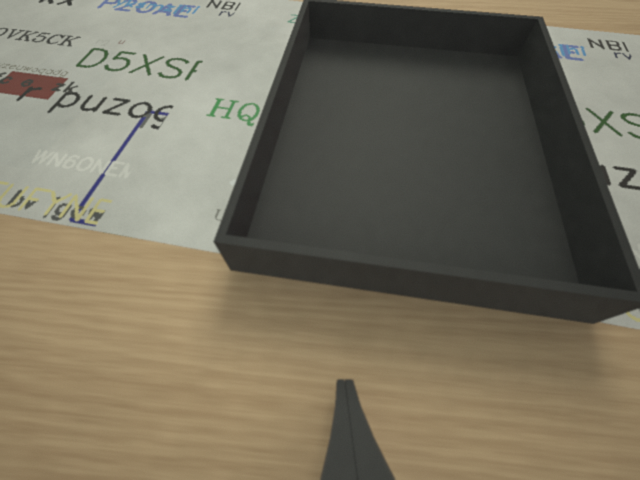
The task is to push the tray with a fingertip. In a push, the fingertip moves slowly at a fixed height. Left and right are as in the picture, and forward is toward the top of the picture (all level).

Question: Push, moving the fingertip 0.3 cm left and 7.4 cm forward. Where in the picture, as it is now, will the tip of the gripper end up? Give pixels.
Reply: [333, 226]

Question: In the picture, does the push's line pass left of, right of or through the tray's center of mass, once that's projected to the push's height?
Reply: Left of it

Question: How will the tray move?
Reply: It slides, and turns clockwise by about 5° (seen from above).
